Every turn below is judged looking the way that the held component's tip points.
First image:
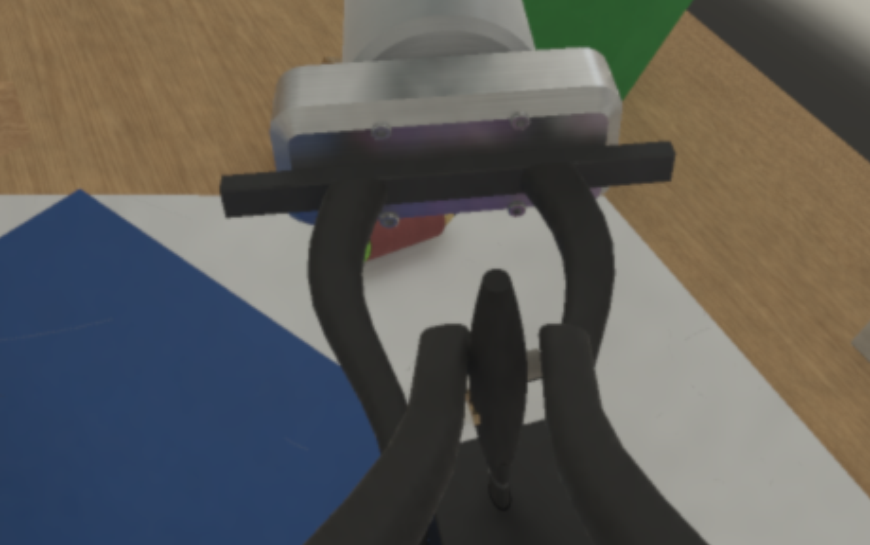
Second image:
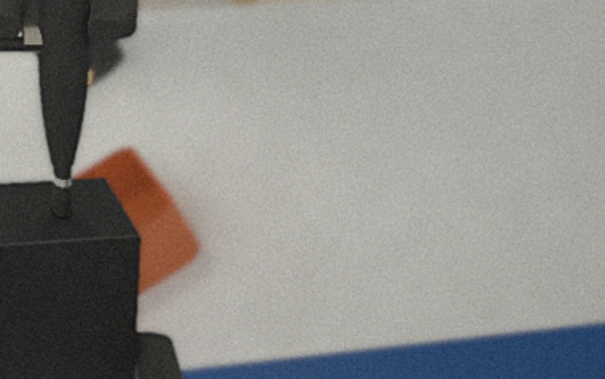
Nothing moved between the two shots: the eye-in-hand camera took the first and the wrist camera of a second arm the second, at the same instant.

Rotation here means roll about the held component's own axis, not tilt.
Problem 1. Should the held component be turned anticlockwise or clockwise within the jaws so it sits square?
Clockwise
